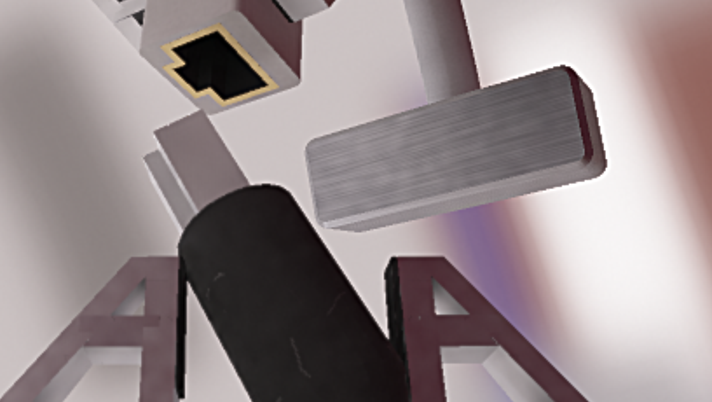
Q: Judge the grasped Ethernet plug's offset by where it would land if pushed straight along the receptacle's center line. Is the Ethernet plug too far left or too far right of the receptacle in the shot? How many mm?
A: Left, 3.4 mm

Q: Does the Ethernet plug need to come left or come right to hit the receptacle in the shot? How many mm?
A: Right, 3.4 mm

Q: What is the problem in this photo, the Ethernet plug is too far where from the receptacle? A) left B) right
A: A

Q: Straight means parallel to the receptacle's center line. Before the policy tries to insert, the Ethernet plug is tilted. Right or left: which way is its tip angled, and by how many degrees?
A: Left, 27.8 degrees

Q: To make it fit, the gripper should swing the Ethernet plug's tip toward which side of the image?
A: Right

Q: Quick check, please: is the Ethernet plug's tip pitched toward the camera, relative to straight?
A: No

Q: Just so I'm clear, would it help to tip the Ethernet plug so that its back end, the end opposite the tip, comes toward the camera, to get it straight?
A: No

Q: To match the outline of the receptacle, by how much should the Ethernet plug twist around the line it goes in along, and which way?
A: Anticlockwise, 26.3°.

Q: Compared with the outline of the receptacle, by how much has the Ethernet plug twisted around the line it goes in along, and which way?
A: Clockwise, 26.3°.

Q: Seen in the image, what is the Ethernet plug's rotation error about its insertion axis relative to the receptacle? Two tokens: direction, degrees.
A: clockwise 26.3

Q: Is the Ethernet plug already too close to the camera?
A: No

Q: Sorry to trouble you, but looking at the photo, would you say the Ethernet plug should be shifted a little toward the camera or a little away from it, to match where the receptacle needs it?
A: toward
